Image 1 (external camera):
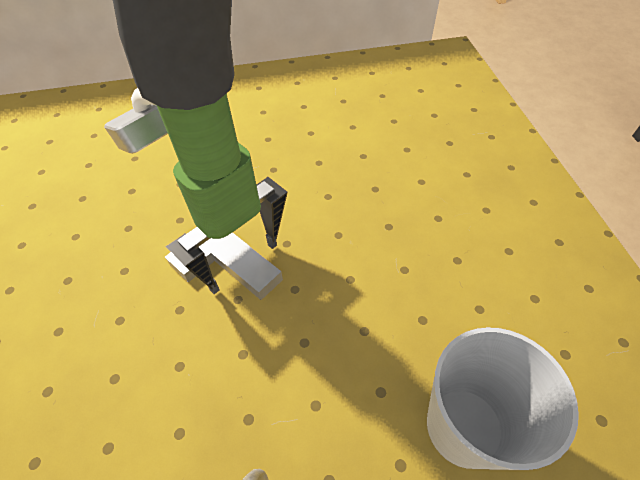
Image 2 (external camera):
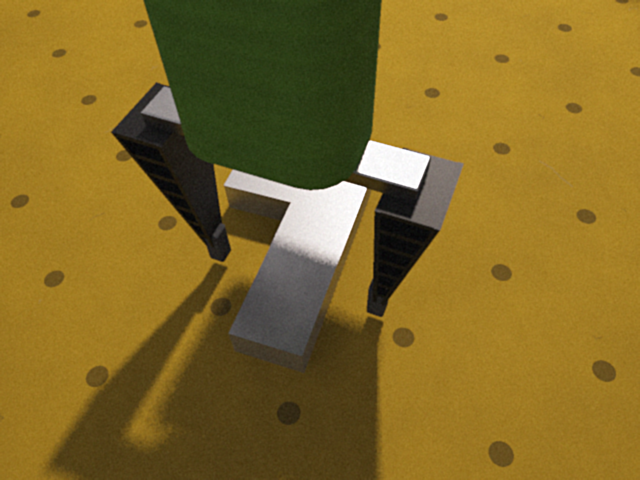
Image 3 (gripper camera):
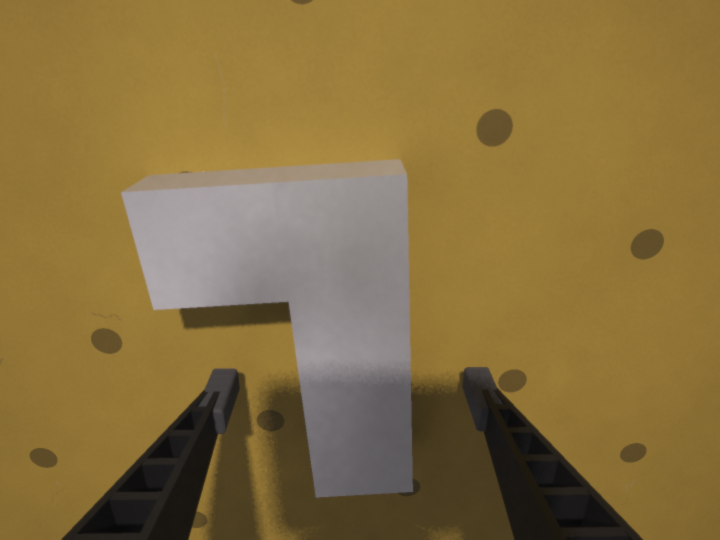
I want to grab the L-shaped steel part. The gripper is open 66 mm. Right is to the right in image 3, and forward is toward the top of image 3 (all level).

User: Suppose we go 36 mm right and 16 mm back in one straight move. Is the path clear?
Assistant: No
